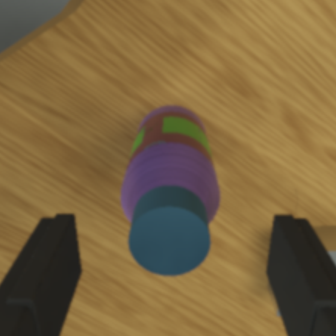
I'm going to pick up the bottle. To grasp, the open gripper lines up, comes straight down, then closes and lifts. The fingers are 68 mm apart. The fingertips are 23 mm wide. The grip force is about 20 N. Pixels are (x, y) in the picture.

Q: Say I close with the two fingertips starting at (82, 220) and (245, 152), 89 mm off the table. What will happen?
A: It's held firmly, and lifts cleanly.
